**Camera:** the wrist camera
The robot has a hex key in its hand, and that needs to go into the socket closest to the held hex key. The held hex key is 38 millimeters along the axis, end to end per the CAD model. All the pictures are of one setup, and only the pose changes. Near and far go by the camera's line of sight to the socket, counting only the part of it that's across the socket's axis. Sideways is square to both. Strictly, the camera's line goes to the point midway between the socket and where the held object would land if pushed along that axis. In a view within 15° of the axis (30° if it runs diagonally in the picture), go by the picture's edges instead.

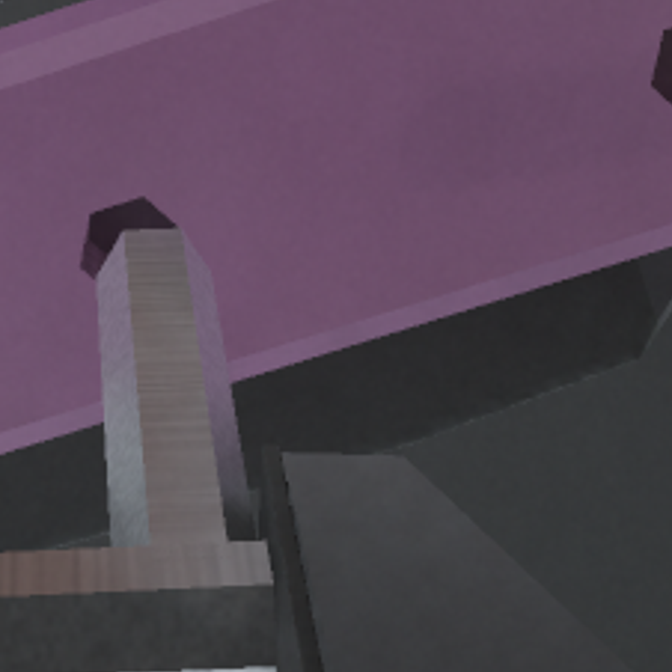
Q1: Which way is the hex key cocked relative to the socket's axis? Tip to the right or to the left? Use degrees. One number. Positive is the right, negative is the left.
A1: -5
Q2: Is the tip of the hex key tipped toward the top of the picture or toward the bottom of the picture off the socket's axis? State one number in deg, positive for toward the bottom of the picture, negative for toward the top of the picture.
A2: -11
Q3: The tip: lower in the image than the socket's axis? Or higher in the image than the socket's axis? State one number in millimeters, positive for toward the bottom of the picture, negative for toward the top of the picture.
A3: -1.7
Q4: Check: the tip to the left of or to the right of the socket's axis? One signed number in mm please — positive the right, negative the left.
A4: 1.8

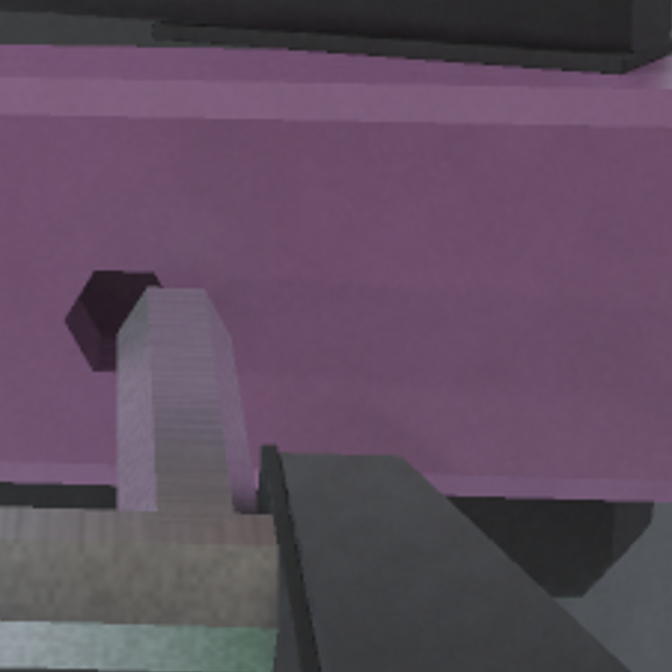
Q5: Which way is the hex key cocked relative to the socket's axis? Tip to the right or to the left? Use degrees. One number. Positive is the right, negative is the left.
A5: -3
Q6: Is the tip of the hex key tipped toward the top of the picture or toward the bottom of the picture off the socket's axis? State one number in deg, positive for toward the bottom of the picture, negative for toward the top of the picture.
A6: -4
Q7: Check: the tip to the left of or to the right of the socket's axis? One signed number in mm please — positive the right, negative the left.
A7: 3.1

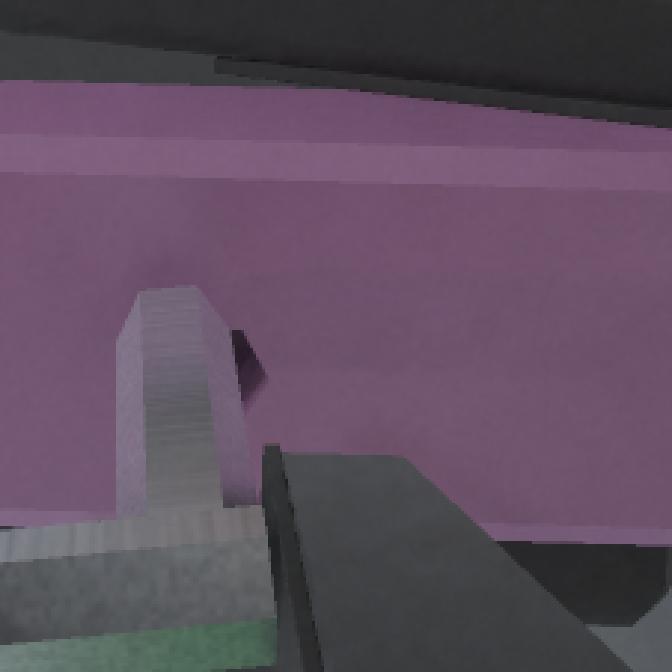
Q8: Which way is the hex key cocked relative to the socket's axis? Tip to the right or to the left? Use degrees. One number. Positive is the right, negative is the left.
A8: 0
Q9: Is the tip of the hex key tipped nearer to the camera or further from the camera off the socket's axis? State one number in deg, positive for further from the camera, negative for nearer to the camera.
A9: 0
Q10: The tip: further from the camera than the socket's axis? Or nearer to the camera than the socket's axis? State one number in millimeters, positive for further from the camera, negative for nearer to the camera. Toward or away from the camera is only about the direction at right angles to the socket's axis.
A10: -4.3
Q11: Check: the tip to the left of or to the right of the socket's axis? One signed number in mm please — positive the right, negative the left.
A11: -1.9

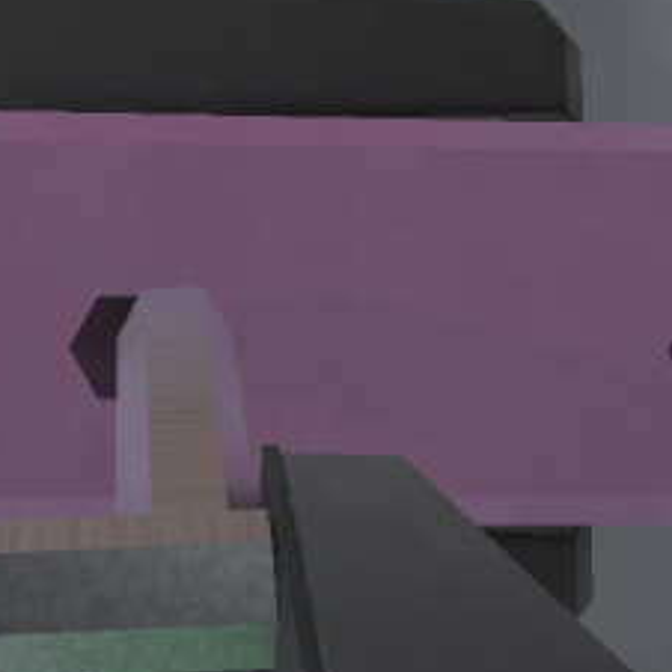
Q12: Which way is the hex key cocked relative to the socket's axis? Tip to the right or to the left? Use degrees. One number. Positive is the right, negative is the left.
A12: 7
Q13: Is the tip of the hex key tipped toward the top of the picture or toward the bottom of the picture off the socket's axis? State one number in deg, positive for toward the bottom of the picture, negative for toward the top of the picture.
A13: -18
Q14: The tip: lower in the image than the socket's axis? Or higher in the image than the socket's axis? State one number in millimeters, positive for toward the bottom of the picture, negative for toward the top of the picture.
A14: -0.9
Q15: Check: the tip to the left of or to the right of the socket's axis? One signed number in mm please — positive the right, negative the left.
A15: 2.1

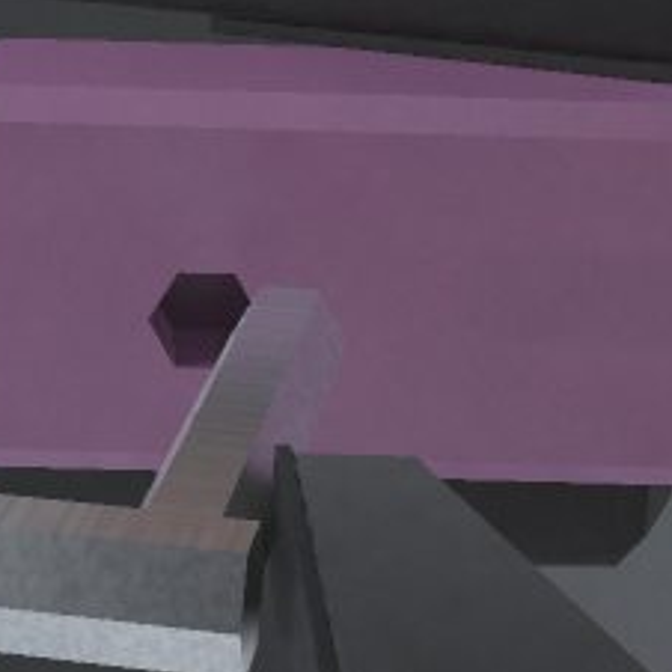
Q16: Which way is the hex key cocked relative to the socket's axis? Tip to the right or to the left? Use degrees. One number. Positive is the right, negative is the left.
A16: 12
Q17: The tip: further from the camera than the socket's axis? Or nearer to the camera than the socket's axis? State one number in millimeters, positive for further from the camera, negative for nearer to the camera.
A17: -1.4
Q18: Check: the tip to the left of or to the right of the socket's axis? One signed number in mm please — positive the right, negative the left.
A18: 4.9

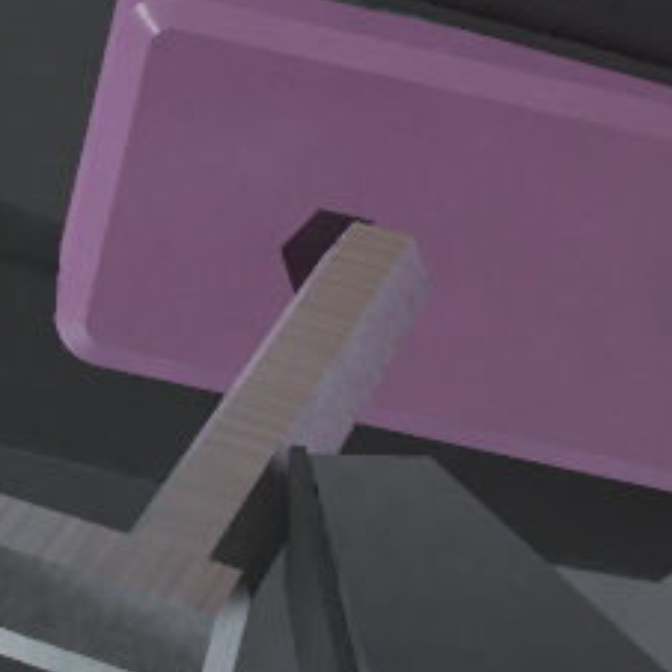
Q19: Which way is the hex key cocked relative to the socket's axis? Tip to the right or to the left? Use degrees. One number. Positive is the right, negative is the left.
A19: 26
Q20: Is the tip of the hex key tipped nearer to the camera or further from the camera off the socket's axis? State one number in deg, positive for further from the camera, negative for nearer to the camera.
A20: -2
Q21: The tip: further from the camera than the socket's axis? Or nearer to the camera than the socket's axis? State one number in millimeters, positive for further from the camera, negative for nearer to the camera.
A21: -2.8
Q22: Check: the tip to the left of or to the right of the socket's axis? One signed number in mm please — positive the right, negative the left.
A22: 2.2

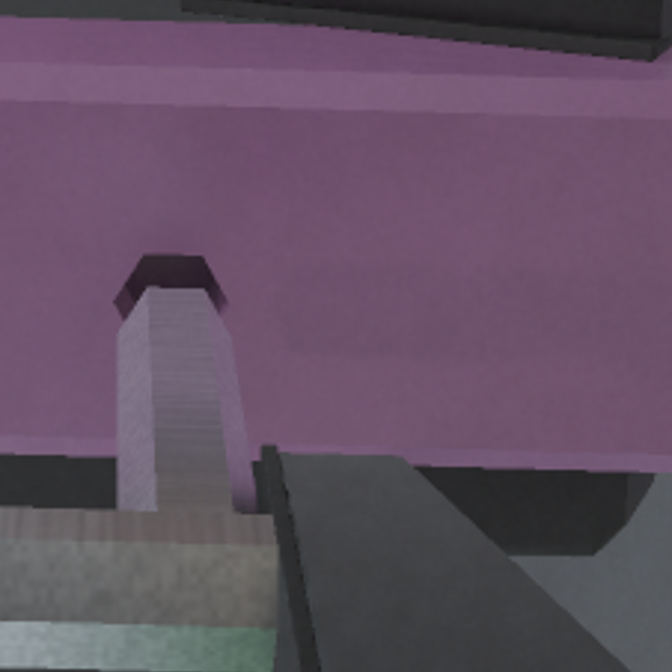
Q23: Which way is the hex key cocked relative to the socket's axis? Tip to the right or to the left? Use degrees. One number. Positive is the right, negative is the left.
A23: 0
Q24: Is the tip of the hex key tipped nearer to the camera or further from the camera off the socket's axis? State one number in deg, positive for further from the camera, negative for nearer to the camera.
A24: 0
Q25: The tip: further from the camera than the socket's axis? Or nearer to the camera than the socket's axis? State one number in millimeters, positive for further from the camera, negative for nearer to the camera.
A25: 0.0
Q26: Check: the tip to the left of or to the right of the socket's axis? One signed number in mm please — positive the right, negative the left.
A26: 0.0

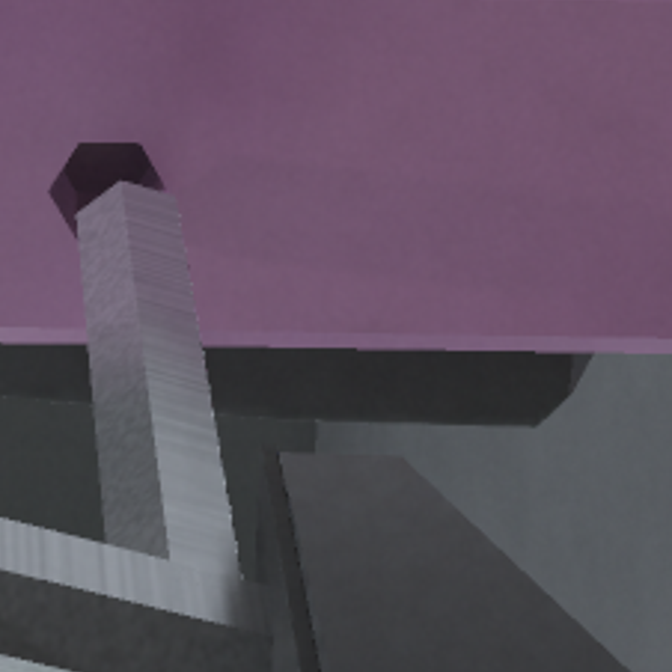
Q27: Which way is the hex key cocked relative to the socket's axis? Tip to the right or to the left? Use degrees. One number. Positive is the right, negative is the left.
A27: -1
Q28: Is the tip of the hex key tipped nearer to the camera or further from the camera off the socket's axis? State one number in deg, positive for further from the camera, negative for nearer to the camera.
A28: -9
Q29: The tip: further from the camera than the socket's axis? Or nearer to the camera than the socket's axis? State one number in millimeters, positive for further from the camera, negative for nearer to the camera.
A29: 0.7
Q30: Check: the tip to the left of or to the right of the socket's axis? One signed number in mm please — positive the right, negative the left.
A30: 1.1
